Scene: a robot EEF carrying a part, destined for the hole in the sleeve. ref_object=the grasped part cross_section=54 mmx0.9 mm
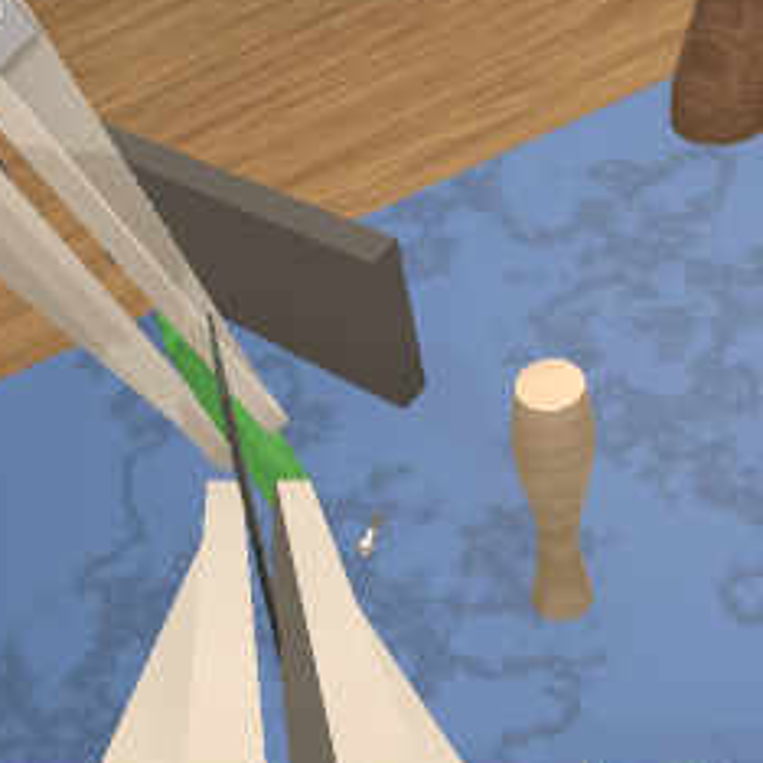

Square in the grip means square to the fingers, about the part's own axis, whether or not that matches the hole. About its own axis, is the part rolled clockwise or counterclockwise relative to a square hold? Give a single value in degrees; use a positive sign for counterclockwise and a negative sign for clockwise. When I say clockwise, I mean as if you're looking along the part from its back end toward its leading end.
13

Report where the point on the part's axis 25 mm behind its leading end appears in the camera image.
(244, 474)

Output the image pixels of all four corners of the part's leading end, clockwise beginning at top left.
(208, 320), (213, 319), (266, 556), (261, 557)

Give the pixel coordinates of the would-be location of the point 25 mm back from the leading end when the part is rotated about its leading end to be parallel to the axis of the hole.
(247, 477)

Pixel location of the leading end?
(238, 442)

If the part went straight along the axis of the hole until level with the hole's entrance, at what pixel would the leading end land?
(231, 416)

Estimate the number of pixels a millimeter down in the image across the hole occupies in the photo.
4.2

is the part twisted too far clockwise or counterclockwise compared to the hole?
clockwise

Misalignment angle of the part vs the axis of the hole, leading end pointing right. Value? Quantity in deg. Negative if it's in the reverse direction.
1

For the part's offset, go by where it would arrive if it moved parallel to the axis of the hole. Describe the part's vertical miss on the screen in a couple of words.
Too far up

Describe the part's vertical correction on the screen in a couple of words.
Move it down

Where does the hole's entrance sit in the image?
(251, 450)

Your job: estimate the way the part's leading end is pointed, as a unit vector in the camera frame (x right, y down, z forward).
[-0.02, -0.33, 0.95]

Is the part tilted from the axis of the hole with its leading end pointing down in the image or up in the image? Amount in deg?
1° down

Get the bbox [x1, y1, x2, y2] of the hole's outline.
[179, 346, 317, 546]

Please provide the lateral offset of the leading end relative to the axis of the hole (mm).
9
